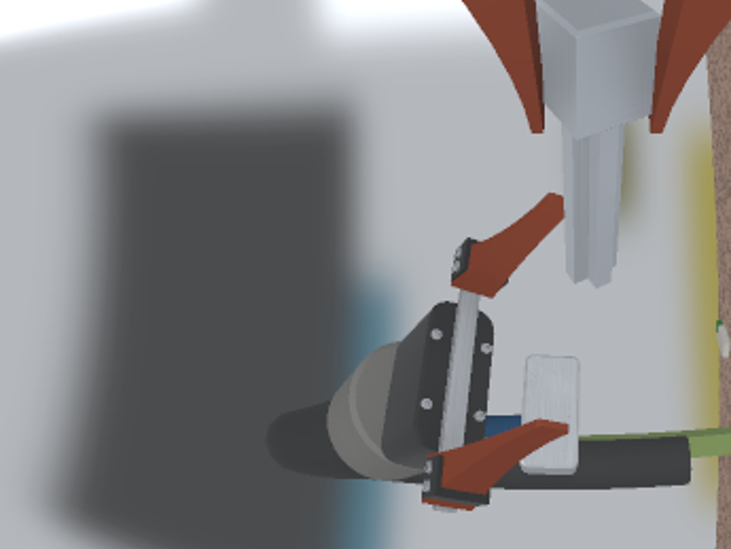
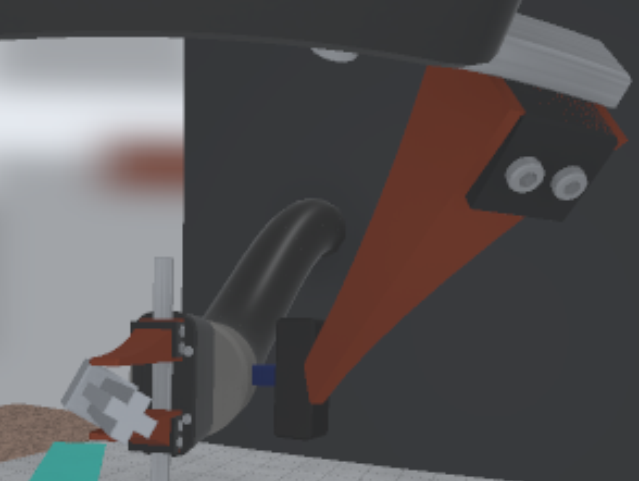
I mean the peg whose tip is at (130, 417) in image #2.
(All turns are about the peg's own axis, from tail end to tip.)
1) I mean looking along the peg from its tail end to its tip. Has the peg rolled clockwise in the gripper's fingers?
no

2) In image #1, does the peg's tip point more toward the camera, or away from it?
away
